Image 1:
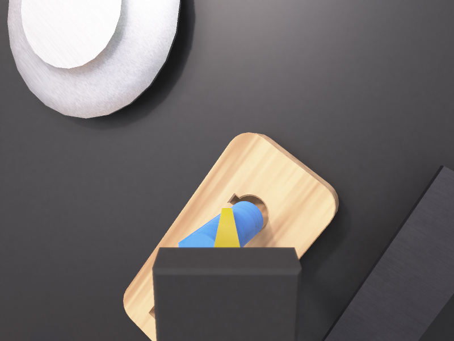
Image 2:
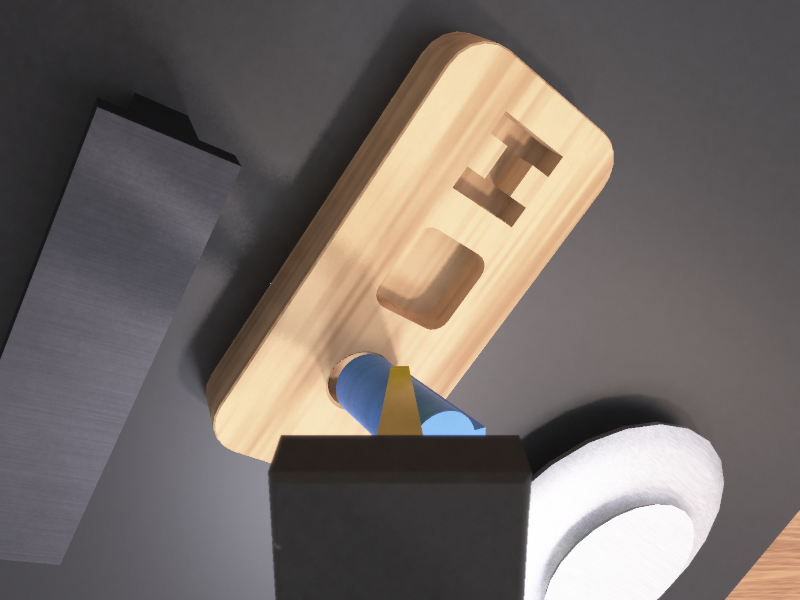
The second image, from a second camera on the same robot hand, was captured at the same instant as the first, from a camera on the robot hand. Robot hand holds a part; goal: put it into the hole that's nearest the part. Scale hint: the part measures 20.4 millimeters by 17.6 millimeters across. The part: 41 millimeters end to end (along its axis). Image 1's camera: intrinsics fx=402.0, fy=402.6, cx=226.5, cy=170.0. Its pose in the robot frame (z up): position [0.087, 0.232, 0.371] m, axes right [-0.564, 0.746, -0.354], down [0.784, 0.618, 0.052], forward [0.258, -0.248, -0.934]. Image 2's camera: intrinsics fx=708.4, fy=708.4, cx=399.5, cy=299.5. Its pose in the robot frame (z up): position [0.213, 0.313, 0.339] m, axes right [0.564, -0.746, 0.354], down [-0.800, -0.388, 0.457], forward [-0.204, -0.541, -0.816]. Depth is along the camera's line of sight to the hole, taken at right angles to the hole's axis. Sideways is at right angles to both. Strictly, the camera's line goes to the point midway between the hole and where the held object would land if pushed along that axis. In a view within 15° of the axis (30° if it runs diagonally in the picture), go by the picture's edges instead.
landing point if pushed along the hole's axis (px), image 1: (248, 217)
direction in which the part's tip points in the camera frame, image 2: [-0.47, -0.25, 0.85]
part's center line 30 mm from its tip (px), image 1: (216, 243)
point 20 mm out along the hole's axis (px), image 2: (383, 424)
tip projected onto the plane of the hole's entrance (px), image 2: (361, 376)
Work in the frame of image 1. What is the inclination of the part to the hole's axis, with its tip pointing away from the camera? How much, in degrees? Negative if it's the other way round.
-12
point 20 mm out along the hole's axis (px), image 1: (236, 221)
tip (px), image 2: (365, 384)
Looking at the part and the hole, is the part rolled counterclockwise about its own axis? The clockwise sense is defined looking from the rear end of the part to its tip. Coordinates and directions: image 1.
yes
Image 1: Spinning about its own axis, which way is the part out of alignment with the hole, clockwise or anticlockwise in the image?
It's out anticlockwise.
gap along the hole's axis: 0.4 cm
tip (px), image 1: (246, 218)
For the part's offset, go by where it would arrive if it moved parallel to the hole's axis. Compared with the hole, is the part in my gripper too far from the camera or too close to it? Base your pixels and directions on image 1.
It's too far from the camera.
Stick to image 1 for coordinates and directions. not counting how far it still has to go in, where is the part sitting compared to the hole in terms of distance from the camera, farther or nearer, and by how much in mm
farther, 1 mm
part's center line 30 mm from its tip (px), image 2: (419, 428)
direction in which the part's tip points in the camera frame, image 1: [0.47, -0.25, 0.85]
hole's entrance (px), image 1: (249, 214)
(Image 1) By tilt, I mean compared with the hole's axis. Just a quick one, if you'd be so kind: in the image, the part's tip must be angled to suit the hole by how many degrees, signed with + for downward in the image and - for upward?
+6°
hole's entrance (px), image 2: (359, 381)
